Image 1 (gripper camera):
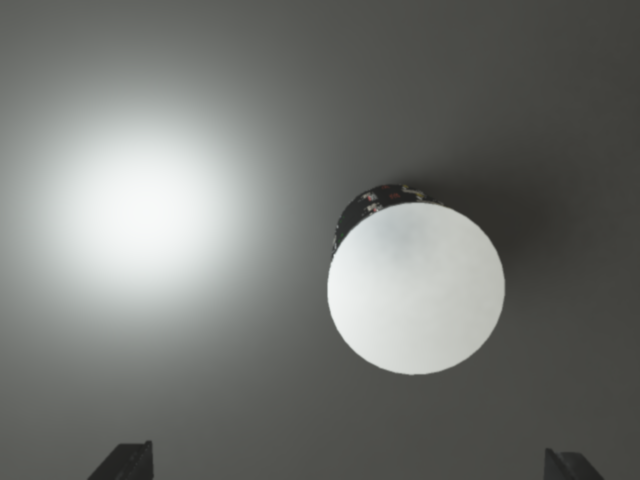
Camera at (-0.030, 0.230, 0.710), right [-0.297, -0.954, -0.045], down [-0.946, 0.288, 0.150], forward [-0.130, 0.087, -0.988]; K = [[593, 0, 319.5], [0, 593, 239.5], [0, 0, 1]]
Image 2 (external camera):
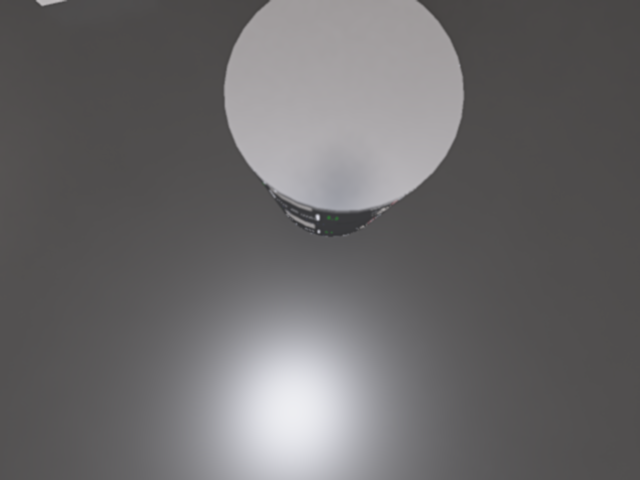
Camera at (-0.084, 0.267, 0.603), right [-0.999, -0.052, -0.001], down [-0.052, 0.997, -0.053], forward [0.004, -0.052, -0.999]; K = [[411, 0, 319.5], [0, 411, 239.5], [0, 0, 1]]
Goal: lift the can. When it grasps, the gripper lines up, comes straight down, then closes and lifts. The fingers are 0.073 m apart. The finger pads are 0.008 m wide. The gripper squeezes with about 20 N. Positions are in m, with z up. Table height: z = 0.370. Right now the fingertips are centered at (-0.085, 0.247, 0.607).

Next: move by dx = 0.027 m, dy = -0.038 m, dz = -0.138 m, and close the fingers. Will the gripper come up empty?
Yes

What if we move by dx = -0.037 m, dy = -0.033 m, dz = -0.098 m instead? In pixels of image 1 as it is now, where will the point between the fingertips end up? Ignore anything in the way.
(465, 387)

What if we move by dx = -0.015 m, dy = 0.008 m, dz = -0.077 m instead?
(336, 384)

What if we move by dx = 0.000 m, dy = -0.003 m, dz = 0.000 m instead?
(361, 458)
